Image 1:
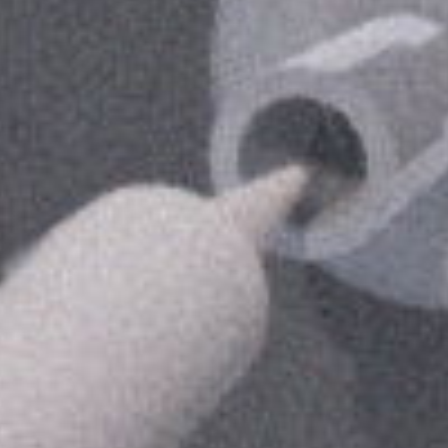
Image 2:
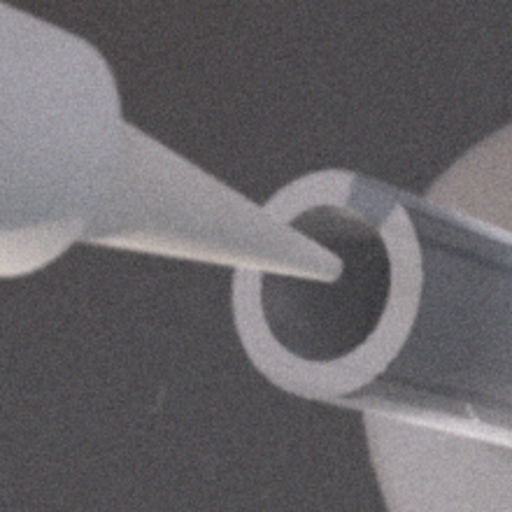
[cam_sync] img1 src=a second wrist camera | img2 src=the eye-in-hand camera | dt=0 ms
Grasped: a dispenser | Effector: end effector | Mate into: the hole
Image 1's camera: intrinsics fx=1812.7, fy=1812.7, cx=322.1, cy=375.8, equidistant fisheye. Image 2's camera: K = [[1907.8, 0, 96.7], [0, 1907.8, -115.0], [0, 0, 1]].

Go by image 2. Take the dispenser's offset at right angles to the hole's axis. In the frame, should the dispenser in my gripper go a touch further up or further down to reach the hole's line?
down
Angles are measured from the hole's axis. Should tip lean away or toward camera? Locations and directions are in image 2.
away
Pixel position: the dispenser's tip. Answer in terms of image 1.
(296, 177)
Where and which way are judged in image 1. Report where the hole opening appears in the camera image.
(301, 163)
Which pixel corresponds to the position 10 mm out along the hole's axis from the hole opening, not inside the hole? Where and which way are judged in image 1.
(264, 187)
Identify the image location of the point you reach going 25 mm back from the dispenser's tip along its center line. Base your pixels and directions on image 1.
(205, 255)
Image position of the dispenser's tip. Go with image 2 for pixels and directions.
(331, 268)
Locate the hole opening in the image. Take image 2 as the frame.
(323, 281)
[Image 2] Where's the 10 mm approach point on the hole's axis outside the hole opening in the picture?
(249, 258)
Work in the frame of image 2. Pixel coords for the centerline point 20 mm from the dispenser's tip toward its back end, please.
(171, 207)
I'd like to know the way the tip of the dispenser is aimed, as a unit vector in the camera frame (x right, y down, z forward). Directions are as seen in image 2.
[0.66, 0.35, 0.66]
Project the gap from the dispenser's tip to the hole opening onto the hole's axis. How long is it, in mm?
0.2 mm
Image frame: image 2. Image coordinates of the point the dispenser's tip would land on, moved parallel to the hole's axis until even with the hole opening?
(333, 268)
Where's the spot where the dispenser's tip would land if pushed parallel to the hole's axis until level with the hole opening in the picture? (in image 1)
(296, 176)
